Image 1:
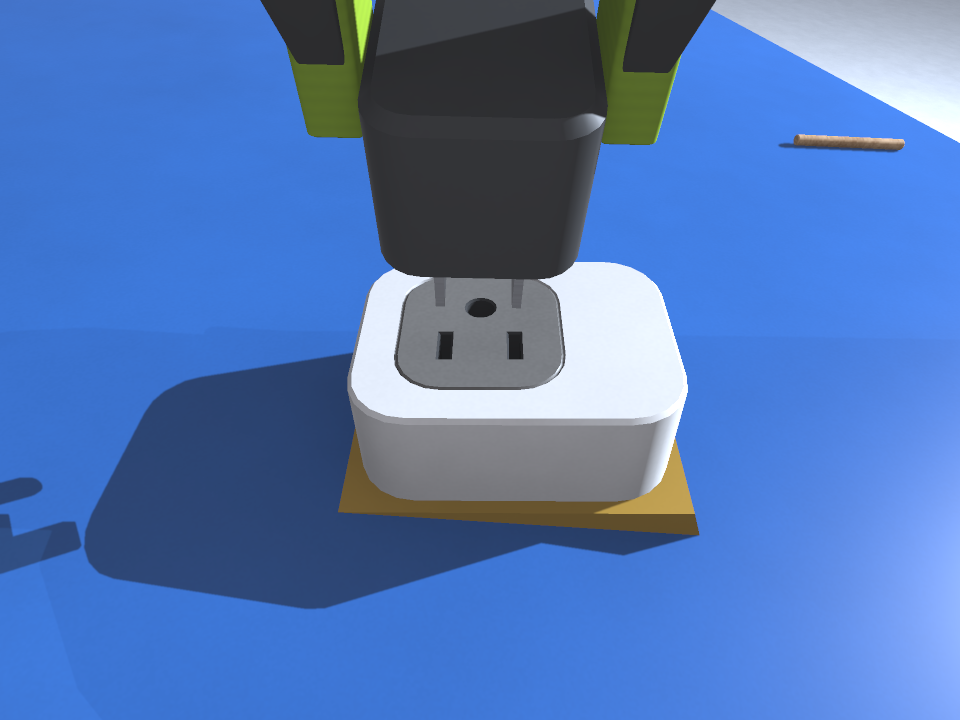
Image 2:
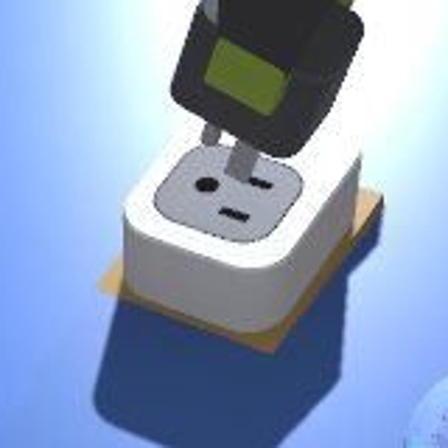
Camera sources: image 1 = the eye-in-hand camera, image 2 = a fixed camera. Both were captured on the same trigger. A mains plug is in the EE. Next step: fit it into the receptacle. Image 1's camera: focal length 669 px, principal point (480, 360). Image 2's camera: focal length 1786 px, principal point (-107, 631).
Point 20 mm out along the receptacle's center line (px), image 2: (230, 129)
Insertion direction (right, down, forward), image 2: [0.12, 0.56, 0.82]
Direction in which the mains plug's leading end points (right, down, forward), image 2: [-0.11, 0.47, 0.88]
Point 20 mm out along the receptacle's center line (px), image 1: (478, 235)
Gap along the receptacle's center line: 12.8 mm
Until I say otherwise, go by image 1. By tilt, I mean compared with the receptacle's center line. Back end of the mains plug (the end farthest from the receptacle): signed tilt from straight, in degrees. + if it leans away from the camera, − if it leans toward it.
-14.5°
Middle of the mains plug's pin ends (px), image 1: (479, 270)
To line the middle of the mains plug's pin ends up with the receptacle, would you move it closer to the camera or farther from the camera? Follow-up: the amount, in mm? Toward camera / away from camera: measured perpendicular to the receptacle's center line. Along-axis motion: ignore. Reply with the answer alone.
0.0 mm
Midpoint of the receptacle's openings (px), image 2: (227, 192)
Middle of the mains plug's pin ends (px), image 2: (229, 152)
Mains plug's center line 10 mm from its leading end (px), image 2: (240, 123)
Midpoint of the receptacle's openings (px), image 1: (480, 327)
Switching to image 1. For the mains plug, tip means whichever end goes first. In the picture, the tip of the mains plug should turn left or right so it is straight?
right
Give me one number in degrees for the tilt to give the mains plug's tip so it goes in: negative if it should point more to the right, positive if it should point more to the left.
-1.5°
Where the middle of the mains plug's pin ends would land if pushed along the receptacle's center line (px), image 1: (480, 326)
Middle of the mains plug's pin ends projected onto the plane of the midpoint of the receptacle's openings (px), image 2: (227, 192)
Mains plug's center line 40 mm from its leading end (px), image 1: (483, 59)
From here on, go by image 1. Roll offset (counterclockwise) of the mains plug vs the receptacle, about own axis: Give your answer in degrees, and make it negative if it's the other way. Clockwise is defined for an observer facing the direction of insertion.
0.0
